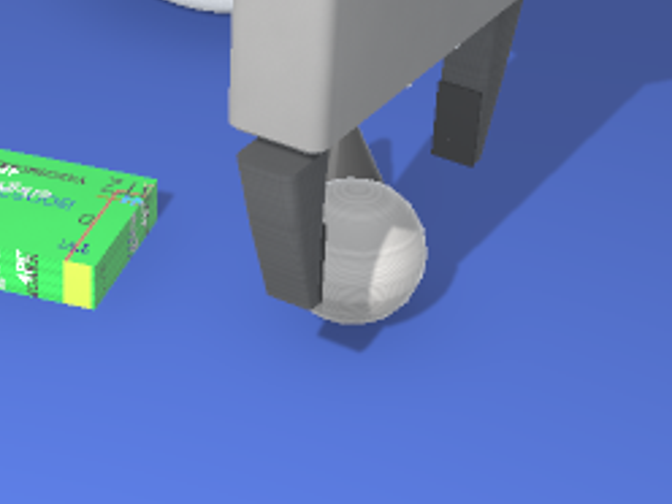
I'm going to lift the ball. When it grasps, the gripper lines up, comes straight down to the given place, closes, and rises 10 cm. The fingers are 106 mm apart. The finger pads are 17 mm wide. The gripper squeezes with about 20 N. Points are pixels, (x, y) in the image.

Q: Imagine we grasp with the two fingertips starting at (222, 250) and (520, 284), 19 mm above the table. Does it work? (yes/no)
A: yes
